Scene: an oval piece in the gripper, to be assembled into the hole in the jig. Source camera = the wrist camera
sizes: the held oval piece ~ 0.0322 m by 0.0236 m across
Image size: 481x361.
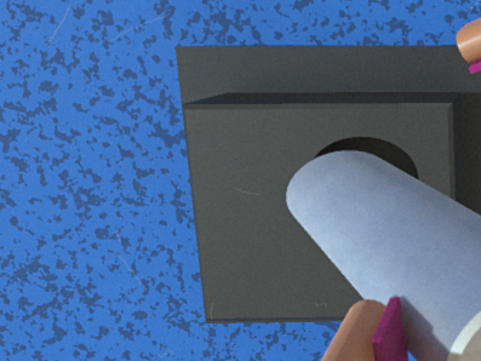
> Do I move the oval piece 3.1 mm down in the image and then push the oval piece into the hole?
Not yet. Tilt the oval piece's tail end 26° left, pivoting on its tip. Roll it 5° clockwise, as seen from its tail end. Then make that move, and guide it straight in.
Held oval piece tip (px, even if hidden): [342, 190]
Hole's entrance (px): [363, 178]
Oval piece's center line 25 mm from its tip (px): [365, 208]
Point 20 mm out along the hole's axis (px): [351, 190]
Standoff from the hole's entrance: 33.3 mm
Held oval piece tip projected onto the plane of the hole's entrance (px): [363, 169]
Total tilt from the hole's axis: 26°
